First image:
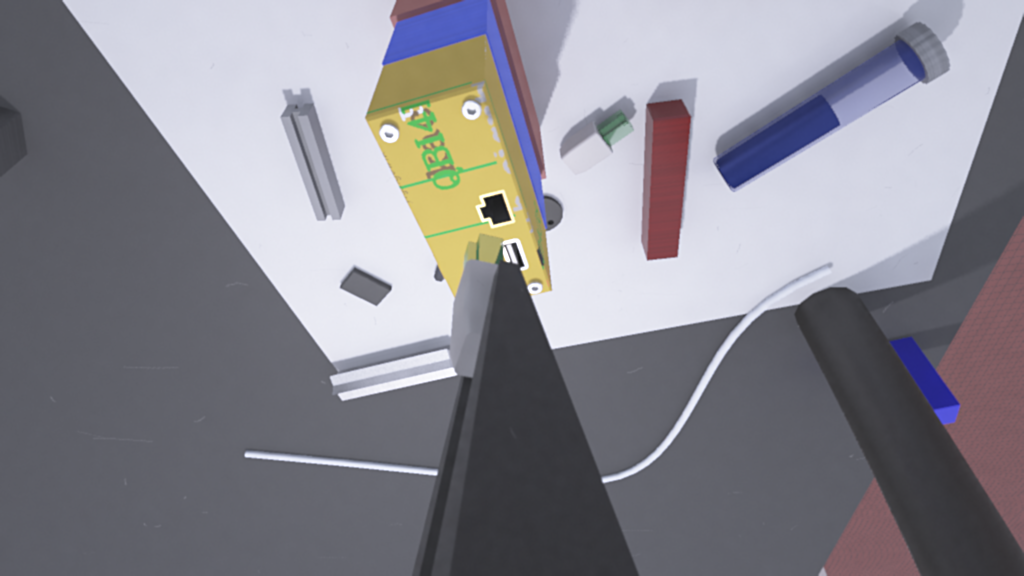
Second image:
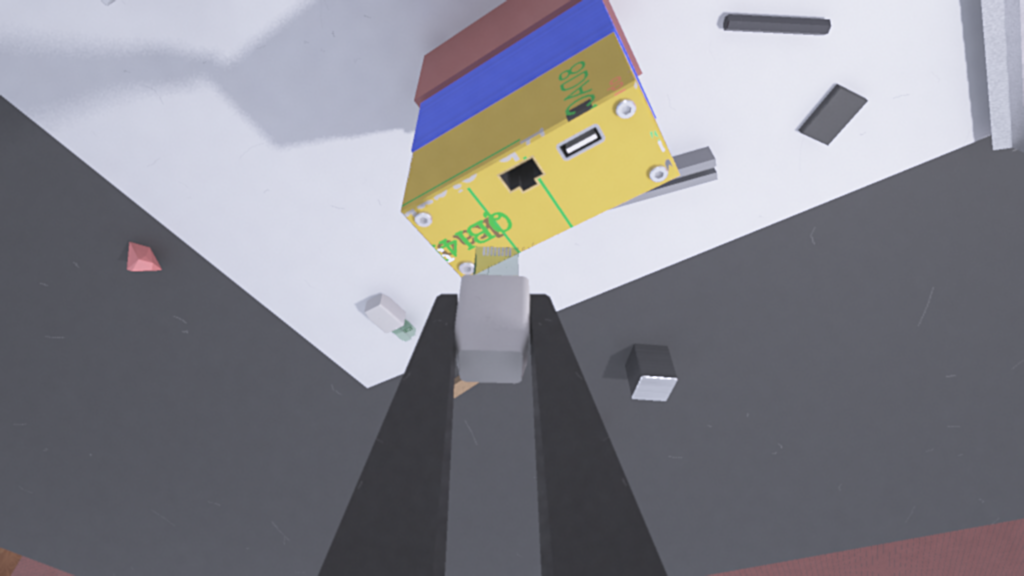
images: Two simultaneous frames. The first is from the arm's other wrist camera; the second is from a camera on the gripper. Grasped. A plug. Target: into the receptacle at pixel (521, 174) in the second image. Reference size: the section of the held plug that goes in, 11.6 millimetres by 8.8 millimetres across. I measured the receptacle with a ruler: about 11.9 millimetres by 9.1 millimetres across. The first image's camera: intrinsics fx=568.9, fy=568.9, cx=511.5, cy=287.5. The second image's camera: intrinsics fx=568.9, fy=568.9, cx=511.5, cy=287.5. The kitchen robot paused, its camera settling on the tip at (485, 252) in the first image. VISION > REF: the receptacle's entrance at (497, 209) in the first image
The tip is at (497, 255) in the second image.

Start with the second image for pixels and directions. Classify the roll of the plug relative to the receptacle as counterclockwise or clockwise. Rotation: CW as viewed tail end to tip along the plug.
Clockwise
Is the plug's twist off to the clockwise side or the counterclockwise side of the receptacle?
clockwise
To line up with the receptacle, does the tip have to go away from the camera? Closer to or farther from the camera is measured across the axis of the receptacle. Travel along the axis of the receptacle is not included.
No
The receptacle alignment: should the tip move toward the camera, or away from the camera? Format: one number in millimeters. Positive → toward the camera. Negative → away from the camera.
5.2
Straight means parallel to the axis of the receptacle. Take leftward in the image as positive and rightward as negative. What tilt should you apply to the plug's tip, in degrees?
2°
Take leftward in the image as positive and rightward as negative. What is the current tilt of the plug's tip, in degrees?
-2°
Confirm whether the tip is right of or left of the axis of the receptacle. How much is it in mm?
Left, 7.8 mm
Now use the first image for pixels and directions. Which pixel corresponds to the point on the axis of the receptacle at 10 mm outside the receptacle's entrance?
(497, 228)
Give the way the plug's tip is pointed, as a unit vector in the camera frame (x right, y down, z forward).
[-0.03, -0.65, 0.76]
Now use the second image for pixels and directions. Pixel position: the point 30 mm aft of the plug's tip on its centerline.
(492, 337)
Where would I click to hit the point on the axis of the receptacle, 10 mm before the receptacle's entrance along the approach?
(522, 192)
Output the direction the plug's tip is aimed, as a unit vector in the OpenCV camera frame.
[0.02, -0.69, 0.73]
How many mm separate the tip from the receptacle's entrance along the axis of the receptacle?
32.3 mm
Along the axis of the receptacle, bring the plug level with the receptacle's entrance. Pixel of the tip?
(496, 189)
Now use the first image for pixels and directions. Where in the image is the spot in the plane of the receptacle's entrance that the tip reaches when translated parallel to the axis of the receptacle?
(486, 186)
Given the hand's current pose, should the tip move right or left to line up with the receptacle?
Right
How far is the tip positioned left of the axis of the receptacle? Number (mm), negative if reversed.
3.4
